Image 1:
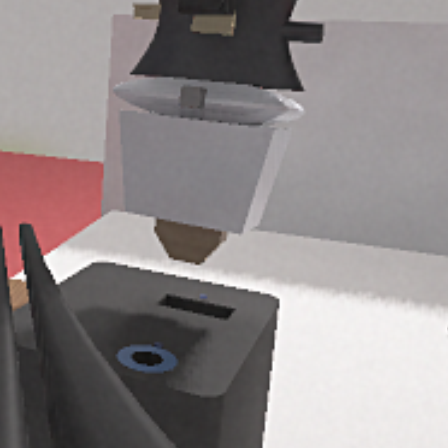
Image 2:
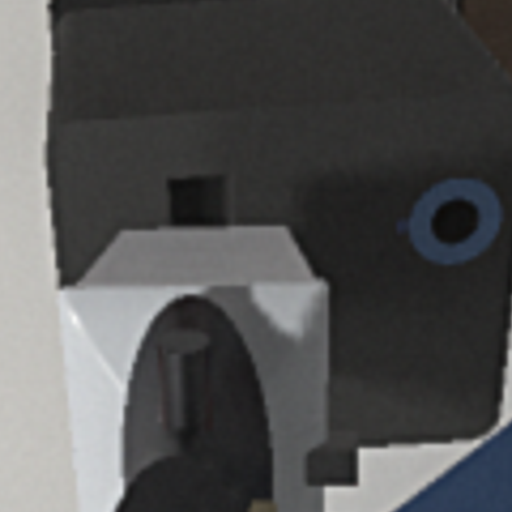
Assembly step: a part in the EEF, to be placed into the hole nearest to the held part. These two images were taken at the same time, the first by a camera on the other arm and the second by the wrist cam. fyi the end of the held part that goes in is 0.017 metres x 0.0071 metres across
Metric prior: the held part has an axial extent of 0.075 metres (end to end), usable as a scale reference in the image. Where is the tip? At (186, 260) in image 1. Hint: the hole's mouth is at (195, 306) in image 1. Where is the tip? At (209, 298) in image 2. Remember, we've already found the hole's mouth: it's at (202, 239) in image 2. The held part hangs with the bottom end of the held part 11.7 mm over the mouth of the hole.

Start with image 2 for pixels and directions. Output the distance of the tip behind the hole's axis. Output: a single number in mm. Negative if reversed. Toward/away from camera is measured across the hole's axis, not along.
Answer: 3

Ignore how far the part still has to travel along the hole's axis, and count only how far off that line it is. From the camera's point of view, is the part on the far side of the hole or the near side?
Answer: The far side

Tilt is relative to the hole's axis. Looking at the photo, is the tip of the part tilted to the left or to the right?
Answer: To the right.

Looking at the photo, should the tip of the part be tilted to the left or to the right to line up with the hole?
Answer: To the left.

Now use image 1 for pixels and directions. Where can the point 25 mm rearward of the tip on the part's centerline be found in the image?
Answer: (200, 164)

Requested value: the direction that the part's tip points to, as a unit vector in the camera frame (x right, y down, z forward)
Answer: [-0.11, 0.98, 0.14]

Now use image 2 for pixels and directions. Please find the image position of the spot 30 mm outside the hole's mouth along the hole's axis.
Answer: (218, 341)

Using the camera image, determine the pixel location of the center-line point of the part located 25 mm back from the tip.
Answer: (203, 388)

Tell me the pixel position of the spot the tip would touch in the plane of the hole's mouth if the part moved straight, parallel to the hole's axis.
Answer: (203, 261)

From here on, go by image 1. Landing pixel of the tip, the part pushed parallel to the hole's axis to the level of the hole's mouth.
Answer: (182, 303)

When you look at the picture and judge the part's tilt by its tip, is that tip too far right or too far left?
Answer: The tip is too far left.
